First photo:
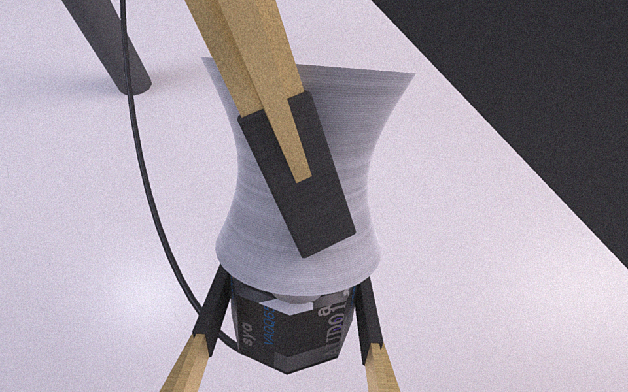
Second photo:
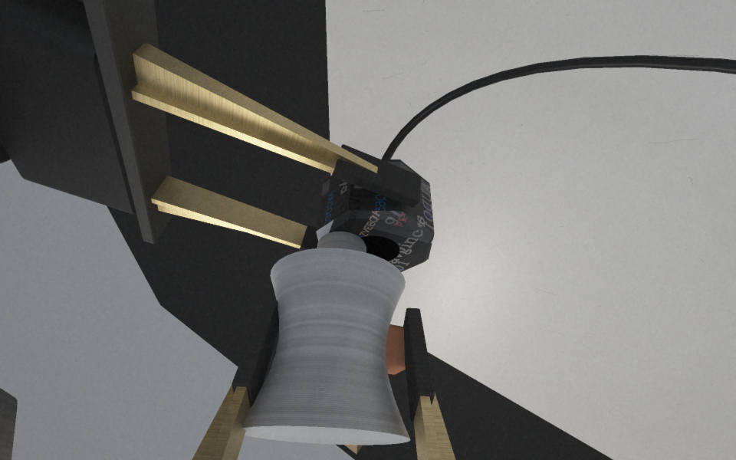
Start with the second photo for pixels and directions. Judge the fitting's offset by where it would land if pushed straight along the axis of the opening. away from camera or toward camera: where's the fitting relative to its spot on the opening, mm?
toward camera, 3.3 mm
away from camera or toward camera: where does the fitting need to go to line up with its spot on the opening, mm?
away from camera, 3.3 mm
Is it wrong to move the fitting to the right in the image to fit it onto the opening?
No
